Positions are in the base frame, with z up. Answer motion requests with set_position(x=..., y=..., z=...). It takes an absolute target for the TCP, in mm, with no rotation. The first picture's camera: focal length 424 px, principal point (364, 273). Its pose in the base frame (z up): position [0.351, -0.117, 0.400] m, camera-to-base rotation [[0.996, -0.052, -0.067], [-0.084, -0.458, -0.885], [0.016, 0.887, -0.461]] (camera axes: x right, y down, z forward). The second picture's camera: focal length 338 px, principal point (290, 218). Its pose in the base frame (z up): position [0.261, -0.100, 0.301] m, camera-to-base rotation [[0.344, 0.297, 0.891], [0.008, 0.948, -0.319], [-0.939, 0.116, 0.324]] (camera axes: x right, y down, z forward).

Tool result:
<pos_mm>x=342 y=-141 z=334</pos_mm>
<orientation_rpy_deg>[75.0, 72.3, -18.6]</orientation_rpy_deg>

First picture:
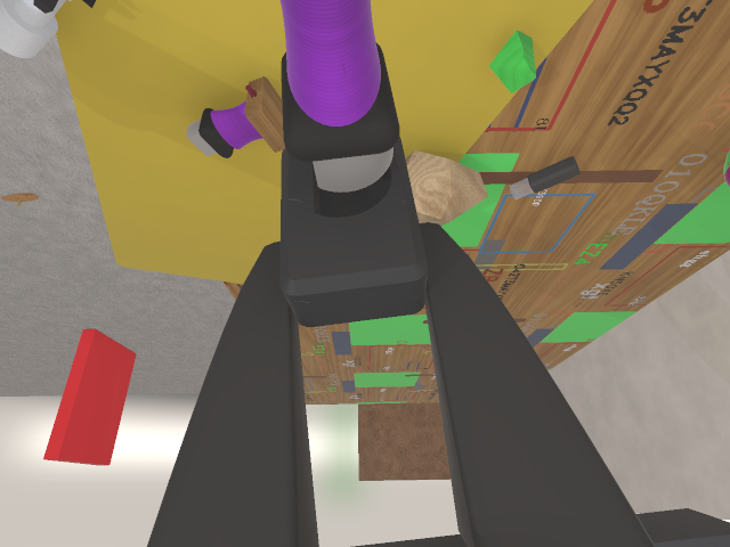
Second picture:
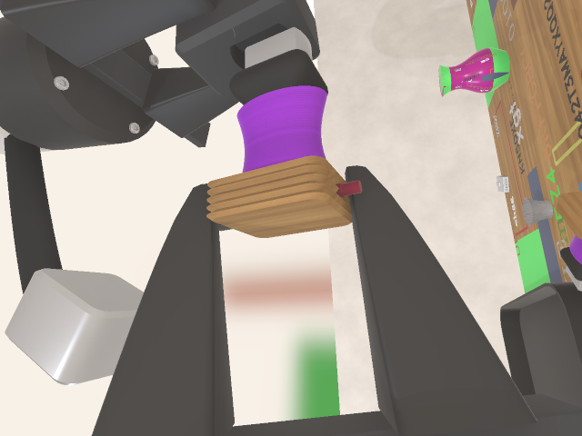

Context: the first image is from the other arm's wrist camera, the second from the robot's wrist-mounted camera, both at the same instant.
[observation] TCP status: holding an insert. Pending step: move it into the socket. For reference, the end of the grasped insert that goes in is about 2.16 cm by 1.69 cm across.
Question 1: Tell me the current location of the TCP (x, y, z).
x=342 y=-141 z=334
